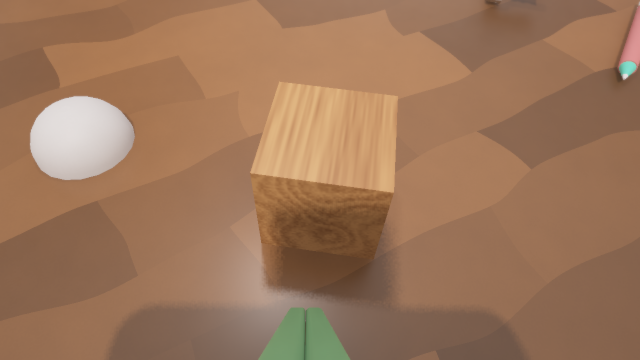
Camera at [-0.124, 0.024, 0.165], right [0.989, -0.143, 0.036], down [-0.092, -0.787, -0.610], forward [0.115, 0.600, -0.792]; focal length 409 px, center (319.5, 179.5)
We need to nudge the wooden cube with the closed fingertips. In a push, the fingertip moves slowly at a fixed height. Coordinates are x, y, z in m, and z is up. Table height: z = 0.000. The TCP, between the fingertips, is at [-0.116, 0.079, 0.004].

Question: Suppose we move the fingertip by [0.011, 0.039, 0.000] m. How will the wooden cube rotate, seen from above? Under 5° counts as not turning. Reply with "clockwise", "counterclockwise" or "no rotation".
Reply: no rotation

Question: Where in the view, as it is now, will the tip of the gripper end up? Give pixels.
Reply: [319, 229]

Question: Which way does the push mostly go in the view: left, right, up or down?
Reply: up

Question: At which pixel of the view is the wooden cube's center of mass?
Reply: [327, 172]

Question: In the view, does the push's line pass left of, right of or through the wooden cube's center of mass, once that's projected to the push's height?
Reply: Through it
